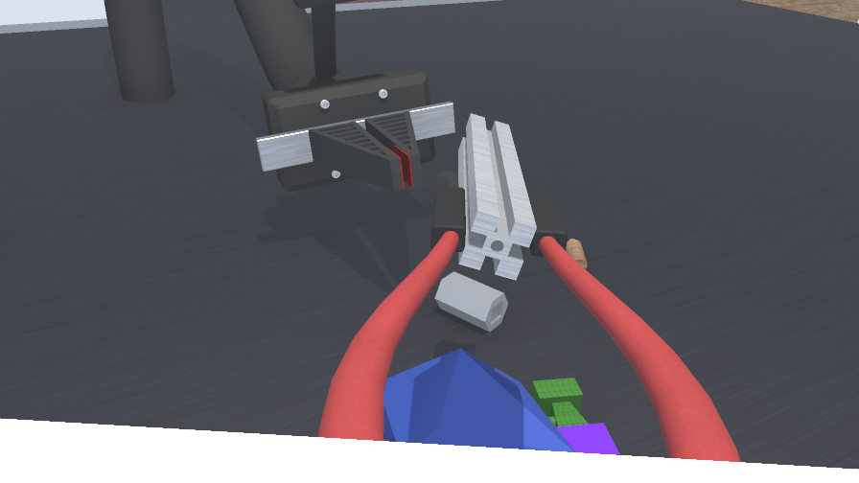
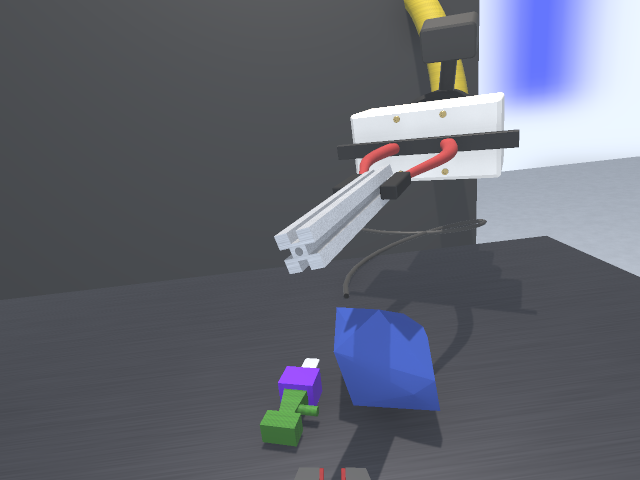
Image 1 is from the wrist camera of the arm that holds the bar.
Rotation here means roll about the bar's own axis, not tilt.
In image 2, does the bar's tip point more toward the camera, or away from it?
Toward
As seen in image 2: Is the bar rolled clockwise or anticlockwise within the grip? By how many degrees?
14 degrees anticlockwise
